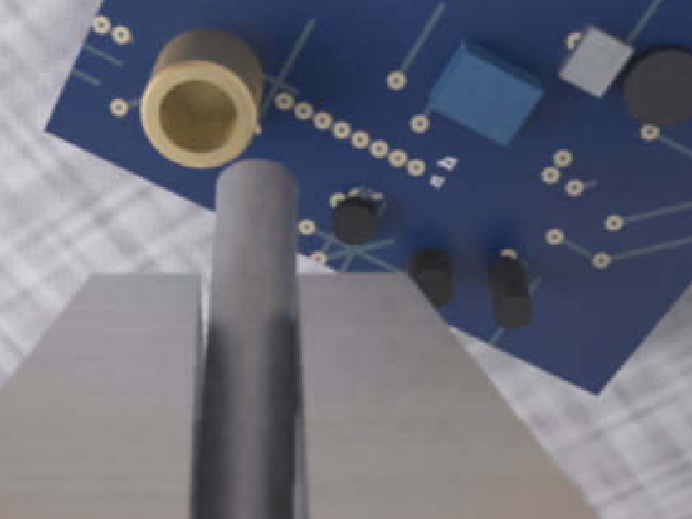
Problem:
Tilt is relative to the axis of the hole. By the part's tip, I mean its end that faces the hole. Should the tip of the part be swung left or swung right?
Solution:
It should be swung right.
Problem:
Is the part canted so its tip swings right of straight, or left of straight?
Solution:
Left
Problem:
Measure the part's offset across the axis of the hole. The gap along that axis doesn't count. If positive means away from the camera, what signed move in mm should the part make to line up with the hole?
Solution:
-1.5 mm
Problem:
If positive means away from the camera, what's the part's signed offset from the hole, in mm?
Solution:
+1.5 mm
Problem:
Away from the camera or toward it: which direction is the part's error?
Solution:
Away from the camera.
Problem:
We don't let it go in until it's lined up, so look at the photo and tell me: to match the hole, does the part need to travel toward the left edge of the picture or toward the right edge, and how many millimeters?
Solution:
Toward the left edge, 6.7 mm
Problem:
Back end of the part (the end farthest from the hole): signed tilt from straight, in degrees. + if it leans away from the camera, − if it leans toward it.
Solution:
18°
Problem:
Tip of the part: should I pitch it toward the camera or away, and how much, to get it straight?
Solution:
Away, 18°
